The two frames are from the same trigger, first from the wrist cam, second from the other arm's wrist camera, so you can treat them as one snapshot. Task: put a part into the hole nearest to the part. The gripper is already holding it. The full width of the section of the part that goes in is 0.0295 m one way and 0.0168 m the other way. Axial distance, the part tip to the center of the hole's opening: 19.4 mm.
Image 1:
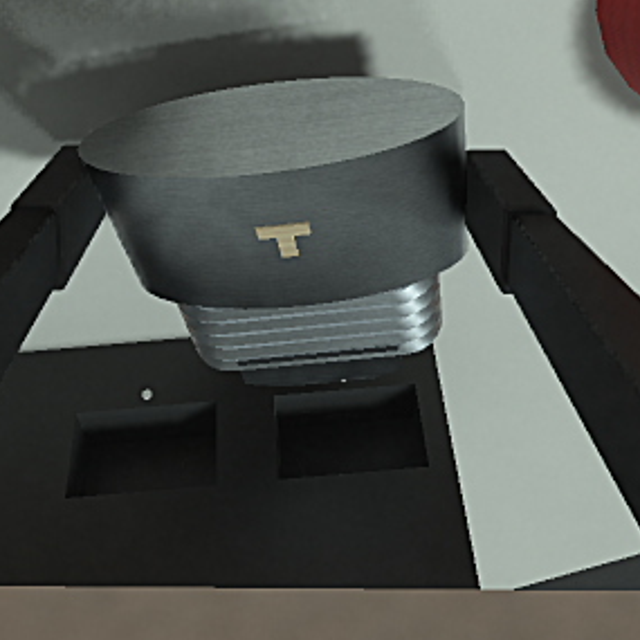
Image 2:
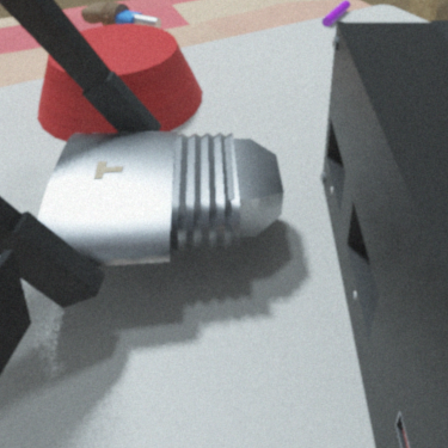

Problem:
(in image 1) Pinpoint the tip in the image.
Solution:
(326, 357)

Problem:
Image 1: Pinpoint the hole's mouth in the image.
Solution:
(348, 429)

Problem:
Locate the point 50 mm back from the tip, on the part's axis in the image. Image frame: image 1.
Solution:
(288, 209)

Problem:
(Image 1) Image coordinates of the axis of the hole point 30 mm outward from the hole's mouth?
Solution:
(344, 353)

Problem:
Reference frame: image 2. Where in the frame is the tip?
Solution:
(278, 183)

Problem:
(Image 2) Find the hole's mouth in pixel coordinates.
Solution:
(335, 163)

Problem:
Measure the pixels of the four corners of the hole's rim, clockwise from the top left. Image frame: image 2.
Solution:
(330, 116), (345, 172), (340, 215), (326, 156)

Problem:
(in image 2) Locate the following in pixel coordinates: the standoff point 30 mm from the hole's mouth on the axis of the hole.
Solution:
(247, 165)

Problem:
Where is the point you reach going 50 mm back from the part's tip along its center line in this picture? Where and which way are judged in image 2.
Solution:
(126, 190)

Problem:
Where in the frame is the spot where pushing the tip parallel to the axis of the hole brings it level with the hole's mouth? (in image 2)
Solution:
(335, 182)

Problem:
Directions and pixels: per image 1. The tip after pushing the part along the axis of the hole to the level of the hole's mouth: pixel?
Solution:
(330, 405)

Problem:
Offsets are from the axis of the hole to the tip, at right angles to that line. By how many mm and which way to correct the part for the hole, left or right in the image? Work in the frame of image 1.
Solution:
3.6 mm right

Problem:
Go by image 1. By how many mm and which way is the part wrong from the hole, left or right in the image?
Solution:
3.6 mm left

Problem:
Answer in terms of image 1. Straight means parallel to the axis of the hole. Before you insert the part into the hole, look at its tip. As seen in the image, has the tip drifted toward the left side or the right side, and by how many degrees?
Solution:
The right side, 5 degrees

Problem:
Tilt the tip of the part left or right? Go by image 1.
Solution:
Left

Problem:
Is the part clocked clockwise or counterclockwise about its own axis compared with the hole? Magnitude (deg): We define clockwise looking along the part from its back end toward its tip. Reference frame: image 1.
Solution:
Clockwise, 2°

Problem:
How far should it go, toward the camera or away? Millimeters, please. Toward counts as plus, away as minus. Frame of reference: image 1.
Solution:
+5.5 mm

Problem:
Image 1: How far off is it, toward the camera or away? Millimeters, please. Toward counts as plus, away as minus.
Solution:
-5.5 mm

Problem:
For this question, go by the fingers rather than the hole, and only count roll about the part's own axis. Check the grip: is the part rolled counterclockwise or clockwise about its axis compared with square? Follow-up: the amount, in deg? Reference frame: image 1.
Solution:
Counterclockwise, 2°

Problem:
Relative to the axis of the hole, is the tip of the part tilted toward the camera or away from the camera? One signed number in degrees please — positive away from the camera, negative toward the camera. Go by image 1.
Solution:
3
